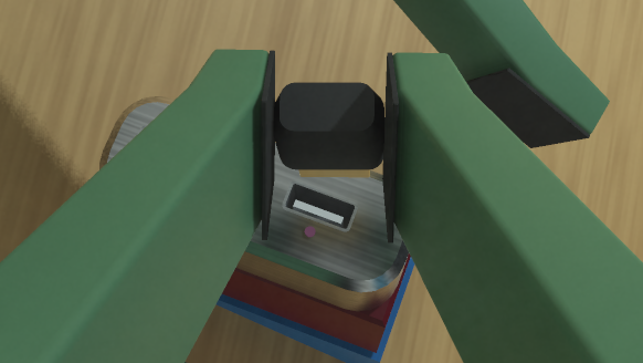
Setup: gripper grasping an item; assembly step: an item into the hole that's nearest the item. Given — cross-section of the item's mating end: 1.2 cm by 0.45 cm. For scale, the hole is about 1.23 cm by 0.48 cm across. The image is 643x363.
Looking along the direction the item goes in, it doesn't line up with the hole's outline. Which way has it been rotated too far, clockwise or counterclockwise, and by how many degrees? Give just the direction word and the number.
counterclockwise 20

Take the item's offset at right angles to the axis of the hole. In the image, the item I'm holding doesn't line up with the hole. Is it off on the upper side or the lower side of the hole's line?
upper

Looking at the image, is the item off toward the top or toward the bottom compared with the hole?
It's off toward the top of the image.

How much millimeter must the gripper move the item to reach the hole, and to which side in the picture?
2.7 mm to the left

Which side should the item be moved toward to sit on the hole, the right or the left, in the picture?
left

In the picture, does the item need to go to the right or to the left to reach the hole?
It needs to go to the left.

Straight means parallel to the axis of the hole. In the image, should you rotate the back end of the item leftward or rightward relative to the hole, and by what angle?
Rightward, 3°

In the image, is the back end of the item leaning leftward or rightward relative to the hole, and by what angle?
Leftward, 3°

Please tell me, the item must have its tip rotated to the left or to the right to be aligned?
To the left.
